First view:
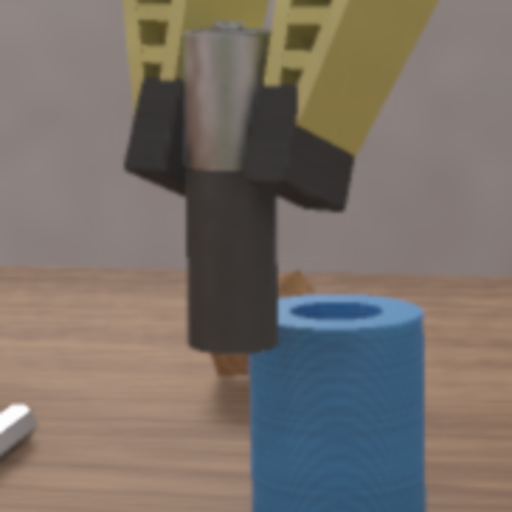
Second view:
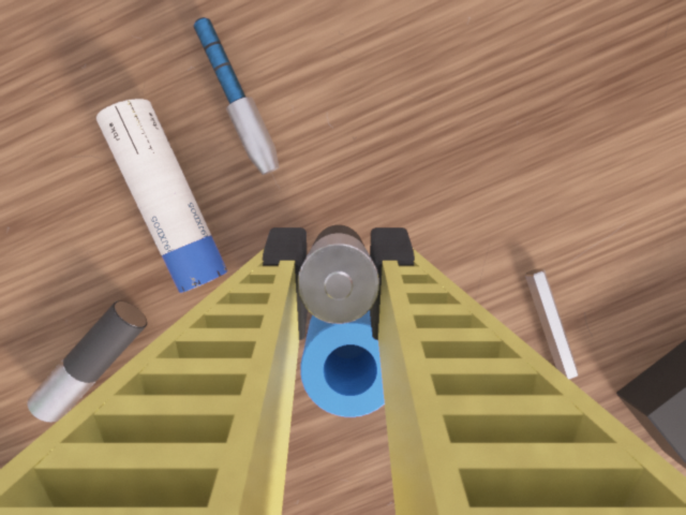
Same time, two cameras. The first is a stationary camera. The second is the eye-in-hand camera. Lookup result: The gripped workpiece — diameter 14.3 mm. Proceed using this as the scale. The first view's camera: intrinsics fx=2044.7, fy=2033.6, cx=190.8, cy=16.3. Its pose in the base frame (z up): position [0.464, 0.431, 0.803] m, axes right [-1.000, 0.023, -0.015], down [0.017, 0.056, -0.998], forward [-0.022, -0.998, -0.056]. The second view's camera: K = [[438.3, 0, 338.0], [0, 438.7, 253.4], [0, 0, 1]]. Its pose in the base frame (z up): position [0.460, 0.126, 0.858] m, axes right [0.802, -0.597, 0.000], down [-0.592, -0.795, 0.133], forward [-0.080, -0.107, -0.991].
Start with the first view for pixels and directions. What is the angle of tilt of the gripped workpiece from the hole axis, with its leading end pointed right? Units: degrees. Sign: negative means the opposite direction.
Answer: 0
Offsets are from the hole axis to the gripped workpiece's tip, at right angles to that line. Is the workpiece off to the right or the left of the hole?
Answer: It's off to the left.
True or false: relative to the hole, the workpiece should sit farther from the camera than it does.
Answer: True
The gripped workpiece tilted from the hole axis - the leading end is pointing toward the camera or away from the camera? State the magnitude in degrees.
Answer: 0°
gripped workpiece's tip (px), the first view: [233, 346]
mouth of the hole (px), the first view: [336, 310]
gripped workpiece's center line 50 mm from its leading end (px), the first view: [228, 30]
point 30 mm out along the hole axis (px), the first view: [334, 139]
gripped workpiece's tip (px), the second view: [338, 249]
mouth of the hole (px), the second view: [350, 370]
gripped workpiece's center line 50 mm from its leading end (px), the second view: [338, 284]
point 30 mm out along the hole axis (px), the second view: [353, 421]
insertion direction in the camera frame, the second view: [0.00, -0.13, 0.99]
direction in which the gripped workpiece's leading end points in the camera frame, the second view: [0.00, -0.13, 0.99]
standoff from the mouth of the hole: 1 mm
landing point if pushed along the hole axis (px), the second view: [338, 248]
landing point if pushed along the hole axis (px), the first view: [233, 353]
